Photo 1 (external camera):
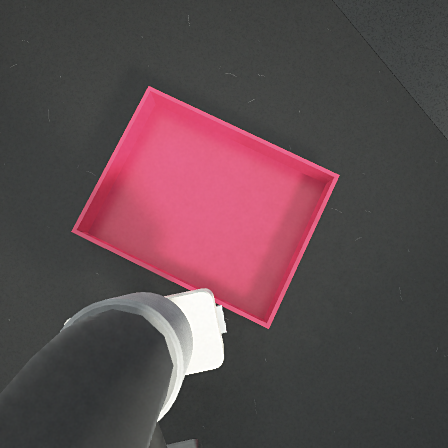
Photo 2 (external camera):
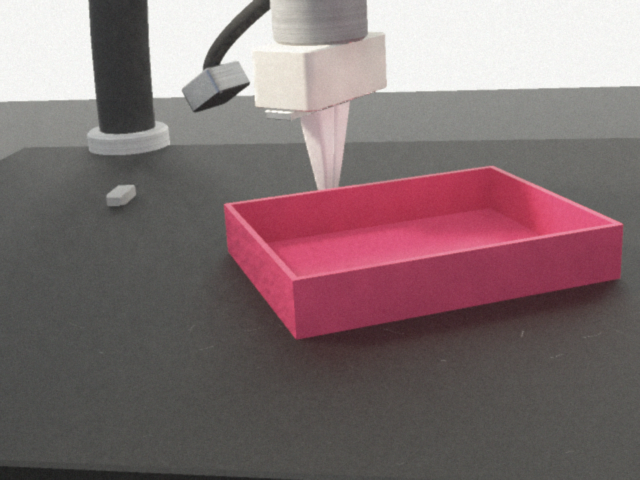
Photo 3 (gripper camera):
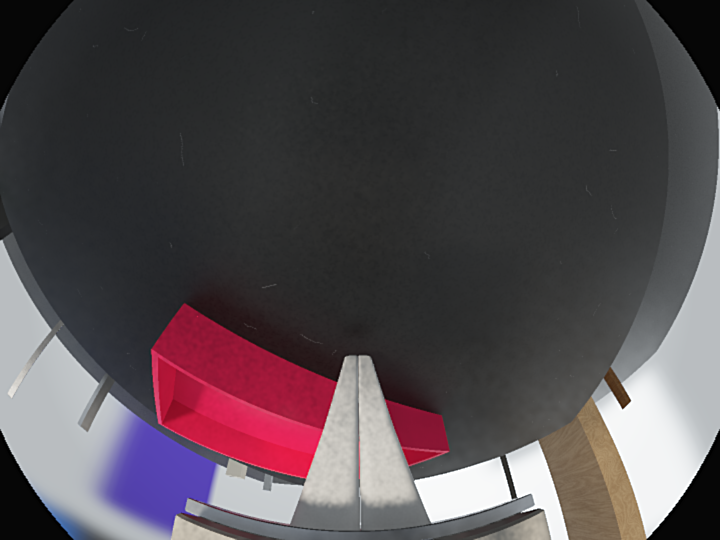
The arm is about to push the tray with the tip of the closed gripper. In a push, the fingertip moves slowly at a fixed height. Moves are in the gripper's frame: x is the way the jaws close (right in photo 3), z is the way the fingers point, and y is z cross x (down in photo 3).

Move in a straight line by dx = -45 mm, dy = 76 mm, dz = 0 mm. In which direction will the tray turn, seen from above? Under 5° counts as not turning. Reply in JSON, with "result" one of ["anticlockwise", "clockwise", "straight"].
{"result": "straight"}

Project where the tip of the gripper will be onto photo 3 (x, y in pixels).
(299, 415)
